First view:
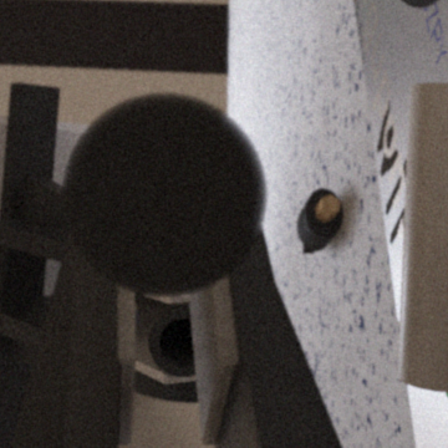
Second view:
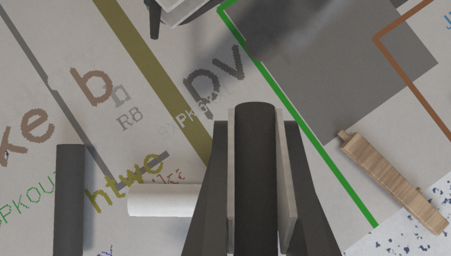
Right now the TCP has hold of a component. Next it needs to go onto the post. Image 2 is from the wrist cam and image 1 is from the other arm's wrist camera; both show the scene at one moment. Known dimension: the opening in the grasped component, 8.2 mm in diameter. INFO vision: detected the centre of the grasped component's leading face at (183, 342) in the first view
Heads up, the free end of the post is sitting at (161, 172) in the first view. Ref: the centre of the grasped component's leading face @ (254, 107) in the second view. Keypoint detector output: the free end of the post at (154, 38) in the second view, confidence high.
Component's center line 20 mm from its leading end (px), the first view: (170, 316)
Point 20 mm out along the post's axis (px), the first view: (161, 170)
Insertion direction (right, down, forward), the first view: [-0.07, -0.03, -1.00]
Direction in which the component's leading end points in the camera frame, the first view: [0.02, -0.01, -1.00]
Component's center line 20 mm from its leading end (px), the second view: (255, 177)
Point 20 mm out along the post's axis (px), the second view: (151, 108)
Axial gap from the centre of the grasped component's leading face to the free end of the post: 18 mm
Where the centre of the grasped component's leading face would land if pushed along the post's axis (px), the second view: (254, 45)
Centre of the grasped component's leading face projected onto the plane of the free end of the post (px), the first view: (187, 373)
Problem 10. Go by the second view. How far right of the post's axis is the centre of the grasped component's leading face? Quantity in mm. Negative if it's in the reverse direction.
29
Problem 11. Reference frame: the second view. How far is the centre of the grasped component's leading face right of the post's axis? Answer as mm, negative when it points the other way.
29
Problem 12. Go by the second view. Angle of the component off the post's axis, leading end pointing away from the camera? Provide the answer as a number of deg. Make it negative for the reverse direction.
5.4
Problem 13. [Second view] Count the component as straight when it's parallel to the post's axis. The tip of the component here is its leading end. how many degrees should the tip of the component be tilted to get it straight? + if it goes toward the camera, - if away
+5.4°
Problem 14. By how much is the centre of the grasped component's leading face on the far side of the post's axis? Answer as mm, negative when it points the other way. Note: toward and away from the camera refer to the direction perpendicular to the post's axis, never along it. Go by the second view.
3
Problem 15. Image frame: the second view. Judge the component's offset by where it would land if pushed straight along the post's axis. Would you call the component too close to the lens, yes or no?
No
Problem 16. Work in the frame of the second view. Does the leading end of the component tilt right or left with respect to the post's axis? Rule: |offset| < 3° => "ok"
ok
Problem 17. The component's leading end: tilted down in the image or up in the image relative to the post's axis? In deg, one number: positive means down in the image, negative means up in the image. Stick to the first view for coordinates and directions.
1.0
